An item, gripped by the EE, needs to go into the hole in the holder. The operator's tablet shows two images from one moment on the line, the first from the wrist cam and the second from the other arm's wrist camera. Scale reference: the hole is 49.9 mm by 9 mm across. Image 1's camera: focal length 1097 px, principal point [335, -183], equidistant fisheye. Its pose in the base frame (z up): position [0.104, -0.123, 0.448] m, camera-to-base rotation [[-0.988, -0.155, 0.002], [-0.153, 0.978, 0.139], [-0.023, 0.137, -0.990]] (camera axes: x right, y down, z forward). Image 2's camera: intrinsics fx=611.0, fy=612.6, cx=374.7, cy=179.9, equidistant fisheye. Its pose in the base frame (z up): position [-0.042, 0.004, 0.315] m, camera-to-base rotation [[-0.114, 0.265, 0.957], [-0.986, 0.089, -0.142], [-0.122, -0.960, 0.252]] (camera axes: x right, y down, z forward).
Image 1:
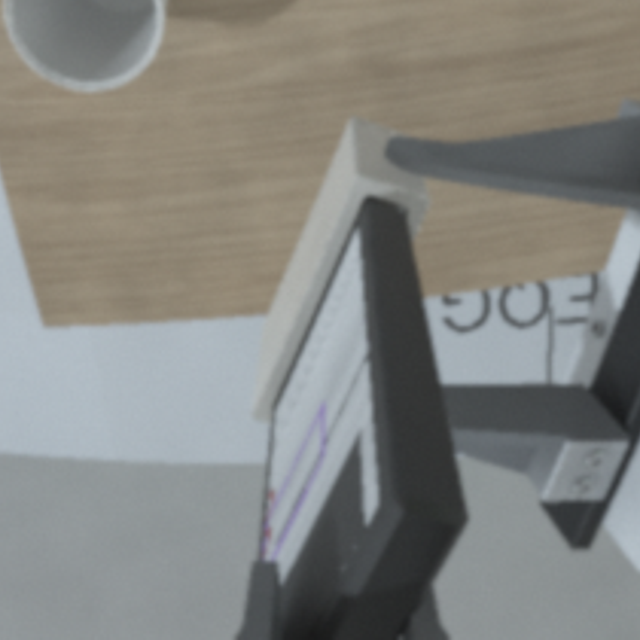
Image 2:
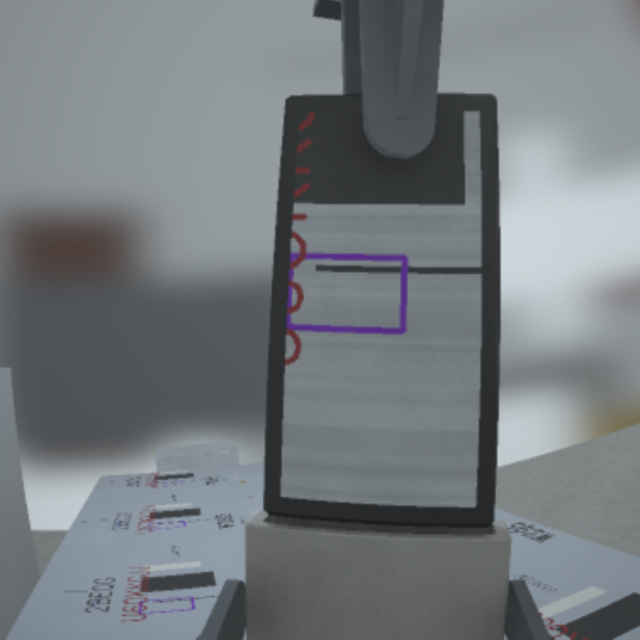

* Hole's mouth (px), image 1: [338, 315]
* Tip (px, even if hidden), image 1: [337, 318]
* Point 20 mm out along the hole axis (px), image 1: [339, 364]
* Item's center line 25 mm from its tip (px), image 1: [338, 381]
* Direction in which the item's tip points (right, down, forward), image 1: [-0.01, 0.02, 1.00]
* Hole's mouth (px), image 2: [378, 526]
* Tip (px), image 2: [378, 520]
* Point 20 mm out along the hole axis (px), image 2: [381, 438]
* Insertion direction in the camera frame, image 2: [-0.03, 0.96, -0.26]
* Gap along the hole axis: 1 mm
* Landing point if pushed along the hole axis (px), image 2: [377, 526]
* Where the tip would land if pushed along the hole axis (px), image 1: [337, 316]
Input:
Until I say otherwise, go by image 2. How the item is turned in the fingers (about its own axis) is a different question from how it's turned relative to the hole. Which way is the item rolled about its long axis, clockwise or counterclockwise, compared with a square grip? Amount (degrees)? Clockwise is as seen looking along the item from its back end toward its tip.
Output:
22.1 degrees clockwise
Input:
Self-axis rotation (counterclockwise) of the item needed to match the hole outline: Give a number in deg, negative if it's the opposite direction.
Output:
0.0
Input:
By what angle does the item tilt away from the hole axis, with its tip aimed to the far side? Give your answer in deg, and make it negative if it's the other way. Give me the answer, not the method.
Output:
-0.2
